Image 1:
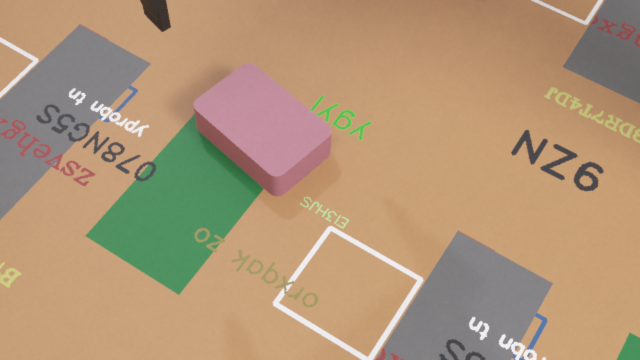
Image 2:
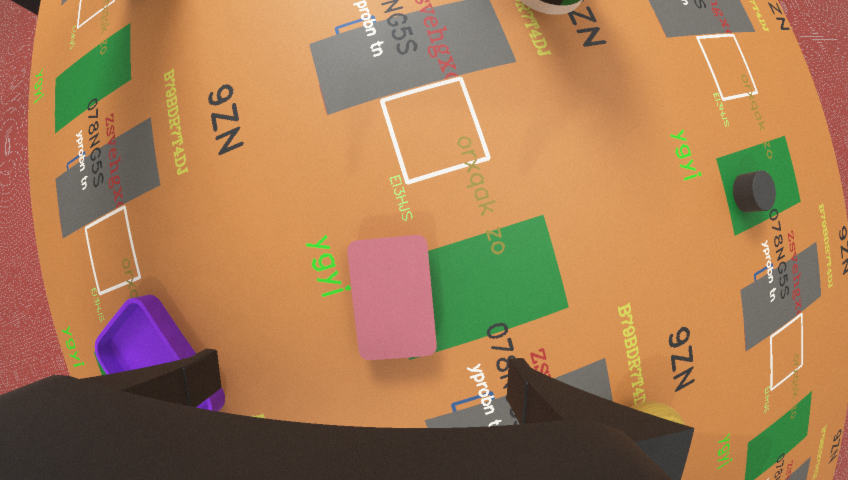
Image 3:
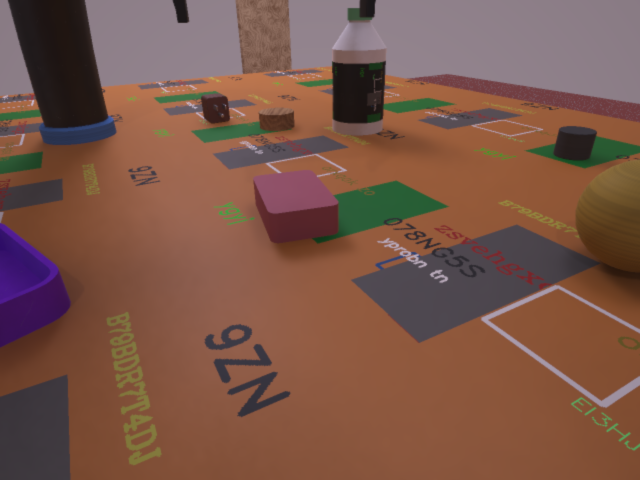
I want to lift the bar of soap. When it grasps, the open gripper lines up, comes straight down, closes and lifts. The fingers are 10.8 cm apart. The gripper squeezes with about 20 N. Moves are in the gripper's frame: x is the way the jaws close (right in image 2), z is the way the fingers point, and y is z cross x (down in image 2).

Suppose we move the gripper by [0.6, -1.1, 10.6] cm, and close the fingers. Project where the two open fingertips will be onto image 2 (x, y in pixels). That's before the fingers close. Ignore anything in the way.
[309, 299] and [482, 301]

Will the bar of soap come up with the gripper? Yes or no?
No
